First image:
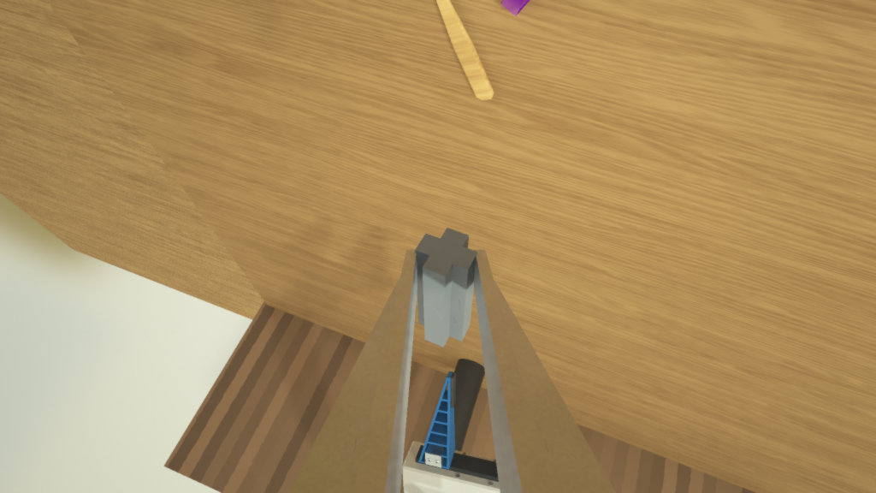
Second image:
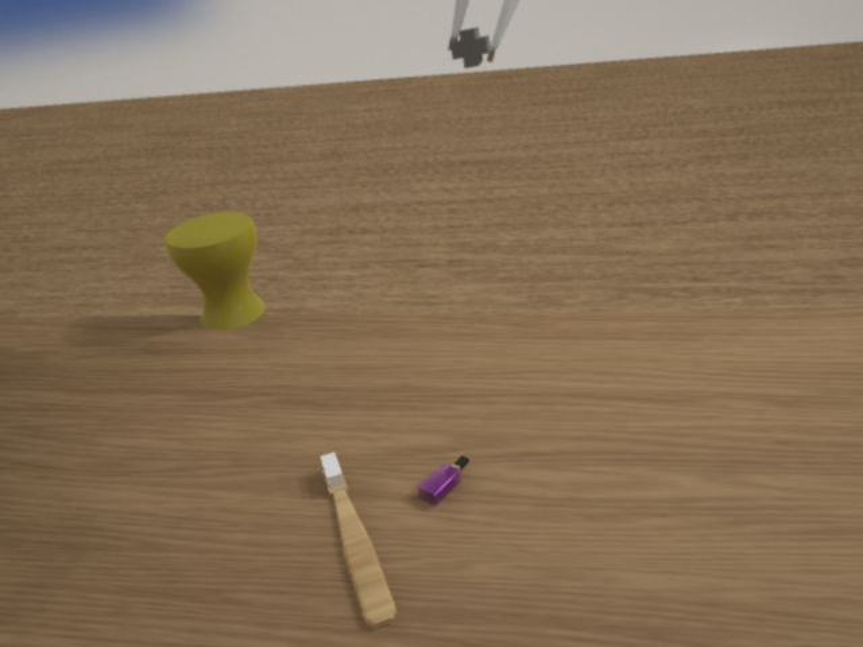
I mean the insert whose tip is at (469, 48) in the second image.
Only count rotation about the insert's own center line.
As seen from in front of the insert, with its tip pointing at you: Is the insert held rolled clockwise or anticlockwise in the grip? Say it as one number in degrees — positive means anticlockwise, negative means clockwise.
25
